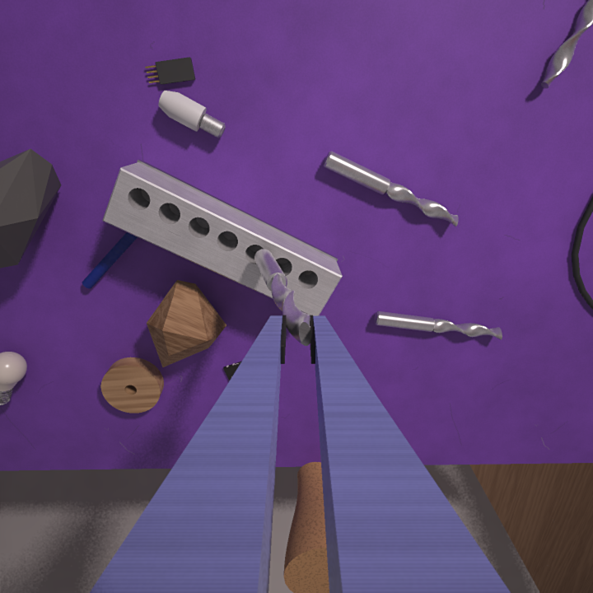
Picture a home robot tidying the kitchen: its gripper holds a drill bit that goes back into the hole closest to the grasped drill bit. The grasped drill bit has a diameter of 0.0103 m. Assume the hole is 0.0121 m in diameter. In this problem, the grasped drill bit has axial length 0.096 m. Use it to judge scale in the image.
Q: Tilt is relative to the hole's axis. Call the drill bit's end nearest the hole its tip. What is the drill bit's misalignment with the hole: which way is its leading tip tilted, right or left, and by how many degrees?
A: Left, 11 degrees

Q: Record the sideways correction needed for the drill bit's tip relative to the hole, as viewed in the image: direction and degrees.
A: Right, 11°

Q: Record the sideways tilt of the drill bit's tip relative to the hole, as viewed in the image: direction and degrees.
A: Left, 11°

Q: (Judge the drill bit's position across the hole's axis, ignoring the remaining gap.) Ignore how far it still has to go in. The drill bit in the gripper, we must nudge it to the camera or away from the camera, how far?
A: Away from the camera, 1.4 mm.

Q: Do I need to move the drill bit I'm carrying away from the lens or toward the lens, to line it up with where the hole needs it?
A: I need to move it away from the lens.

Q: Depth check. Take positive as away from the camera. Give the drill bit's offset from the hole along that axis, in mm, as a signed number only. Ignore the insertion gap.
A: -1.4

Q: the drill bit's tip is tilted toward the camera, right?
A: no

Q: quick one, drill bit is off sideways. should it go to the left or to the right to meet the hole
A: to the left

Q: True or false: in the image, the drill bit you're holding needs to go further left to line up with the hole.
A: True
